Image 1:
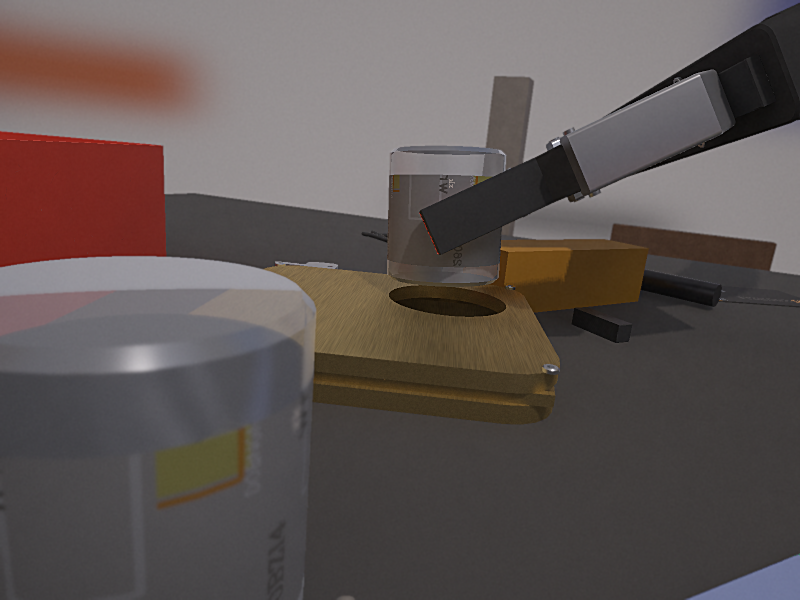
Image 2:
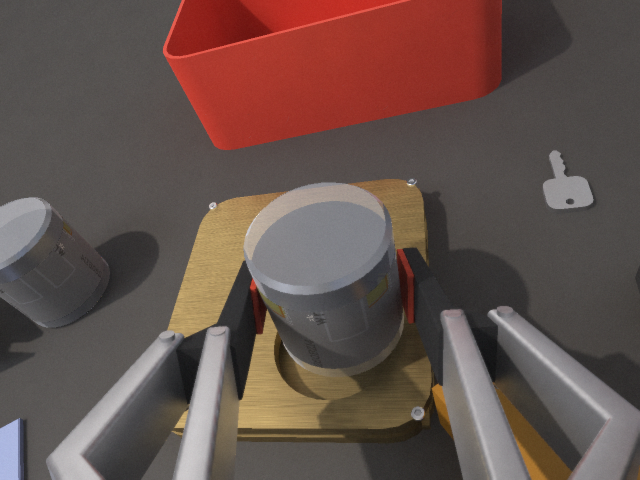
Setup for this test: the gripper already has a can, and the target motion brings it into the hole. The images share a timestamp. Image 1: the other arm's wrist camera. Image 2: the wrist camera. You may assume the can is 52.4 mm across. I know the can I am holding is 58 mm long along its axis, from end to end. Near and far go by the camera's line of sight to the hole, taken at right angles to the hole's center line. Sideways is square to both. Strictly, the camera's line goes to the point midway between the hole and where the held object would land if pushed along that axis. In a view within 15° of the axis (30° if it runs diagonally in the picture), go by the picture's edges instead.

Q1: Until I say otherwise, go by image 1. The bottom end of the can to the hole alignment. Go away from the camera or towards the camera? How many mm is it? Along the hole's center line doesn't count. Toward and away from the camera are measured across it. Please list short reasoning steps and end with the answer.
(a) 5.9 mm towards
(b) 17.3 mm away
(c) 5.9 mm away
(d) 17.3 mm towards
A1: Image 1: leading end at (442, 278), hole at (447, 299)
Image 2: leading end at (342, 322), hole at (332, 339)
Let g be the gap along the axis, d the offset away from image 1's camera, and s the offset to the right in image 1
s ≈ -3.3 mm
In image 1 it looks 9.6 mm out along the axis: 0.97 g + 0.25 d = 9.6
In image 2 it looks 6.8 mm across the axis (right is positive): 0.87 d - 0.5 s = 6.8
Solving: g = 8.4 mm, d = 5.9 mm
Final answer: a
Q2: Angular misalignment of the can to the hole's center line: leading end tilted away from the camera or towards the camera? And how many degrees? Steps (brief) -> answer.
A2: If it were straight, the can would be seen about 78° from end-on
It's seen about 82° from end-on
Its top leans 82 - 78 = 4° away from the camera, so its leading end points towards the camera
Final answer: Towards, 4 deg
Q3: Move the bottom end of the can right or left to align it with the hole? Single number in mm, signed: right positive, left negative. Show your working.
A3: Leading end at (442, 278), hole at (447, 299)
Gap along the axis ≈ 8.4 mm
Pushed straight in, it lands at (440, 295)
Its miss has a component of 7.0 px left
Scale that way ≈ 2.14 px/mm
Offset = 7.0 / 2.14 = 3.3 mm
Final answer: 3.3
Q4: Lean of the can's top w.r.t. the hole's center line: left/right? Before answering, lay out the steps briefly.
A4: Leading end at (442, 278)
50 mm back along its center line: (446, 169)
If it were straight, that would be at (453, 169)
The difference has a component of 7.1 px left
At about 2.22 px/mm, that's 7.1 / 2.22 = 3.2 mm
Its top leans asin(3.2 / 50) = 4° that way, so its leading end points right
Final answer: Left
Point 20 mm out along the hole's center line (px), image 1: (451, 257)
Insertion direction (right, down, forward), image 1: [-0.08, 0.96, 0.26]
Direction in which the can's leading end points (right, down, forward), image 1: [-0.03, 0.98, 0.19]
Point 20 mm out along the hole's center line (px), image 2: (320, 316)
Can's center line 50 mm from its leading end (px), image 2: (319, 245)
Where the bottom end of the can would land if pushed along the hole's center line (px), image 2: (346, 332)
